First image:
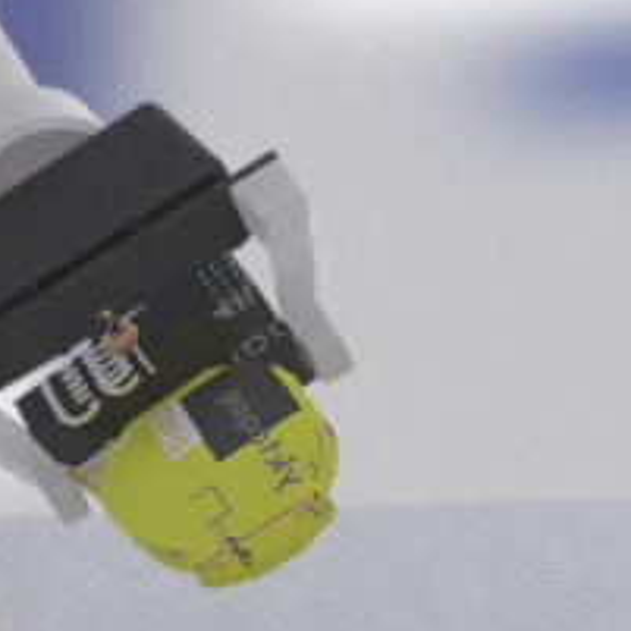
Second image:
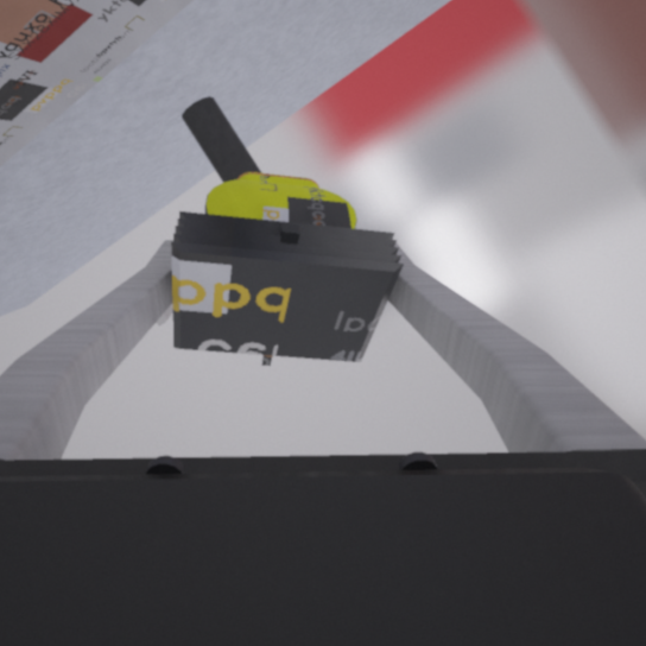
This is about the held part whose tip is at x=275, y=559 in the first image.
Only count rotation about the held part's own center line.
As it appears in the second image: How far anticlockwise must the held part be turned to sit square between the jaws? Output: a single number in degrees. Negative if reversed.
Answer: 7
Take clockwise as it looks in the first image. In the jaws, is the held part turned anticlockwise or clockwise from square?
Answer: Anticlockwise
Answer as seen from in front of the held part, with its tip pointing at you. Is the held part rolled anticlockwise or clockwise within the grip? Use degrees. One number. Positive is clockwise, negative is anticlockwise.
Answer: -7
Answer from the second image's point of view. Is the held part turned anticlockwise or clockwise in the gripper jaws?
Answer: Clockwise
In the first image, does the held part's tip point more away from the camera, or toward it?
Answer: Toward
